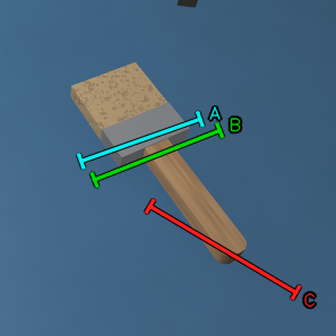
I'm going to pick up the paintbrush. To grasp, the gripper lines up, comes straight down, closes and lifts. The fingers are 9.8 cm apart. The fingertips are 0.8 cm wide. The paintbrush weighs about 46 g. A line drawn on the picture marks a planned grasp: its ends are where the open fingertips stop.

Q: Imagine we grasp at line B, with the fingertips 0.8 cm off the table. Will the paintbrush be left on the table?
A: No
